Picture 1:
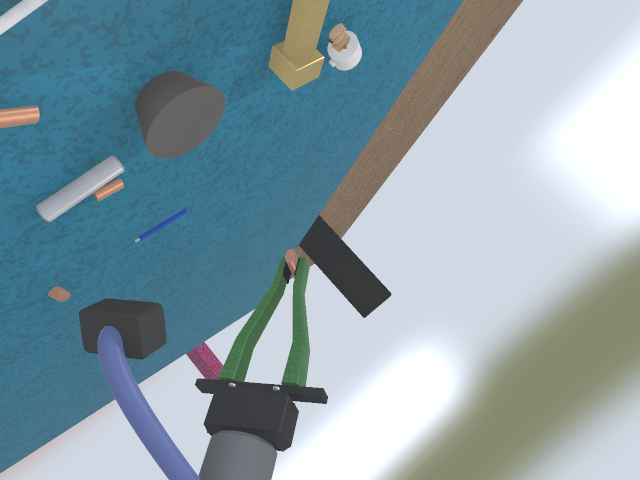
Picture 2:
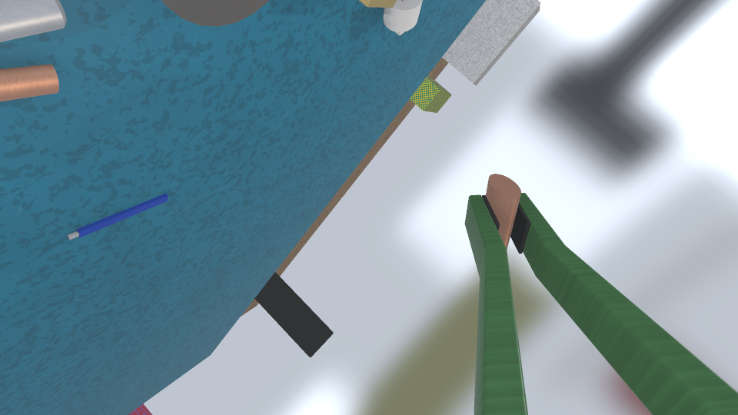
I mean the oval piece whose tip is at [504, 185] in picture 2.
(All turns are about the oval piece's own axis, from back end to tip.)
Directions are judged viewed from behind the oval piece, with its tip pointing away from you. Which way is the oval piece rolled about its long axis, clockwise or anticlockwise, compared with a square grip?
Clockwise

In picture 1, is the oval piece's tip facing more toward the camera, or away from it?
Toward

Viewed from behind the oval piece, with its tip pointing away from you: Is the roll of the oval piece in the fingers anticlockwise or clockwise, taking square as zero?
Clockwise
